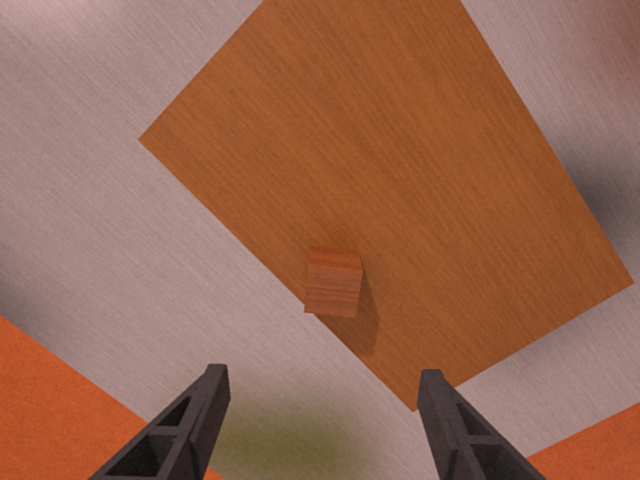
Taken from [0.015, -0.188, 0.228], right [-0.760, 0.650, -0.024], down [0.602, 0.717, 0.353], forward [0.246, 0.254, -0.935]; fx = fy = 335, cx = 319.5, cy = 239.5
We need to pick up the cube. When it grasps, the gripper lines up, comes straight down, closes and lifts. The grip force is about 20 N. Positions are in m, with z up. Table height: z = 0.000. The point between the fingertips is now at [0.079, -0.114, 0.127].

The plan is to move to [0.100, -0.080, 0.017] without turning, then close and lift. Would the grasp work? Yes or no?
No

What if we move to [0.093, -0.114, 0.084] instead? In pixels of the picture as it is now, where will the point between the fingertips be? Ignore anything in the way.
[303, 334]

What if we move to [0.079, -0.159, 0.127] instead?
[240, 306]

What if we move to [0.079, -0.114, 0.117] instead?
[323, 365]

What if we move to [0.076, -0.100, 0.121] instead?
[351, 392]
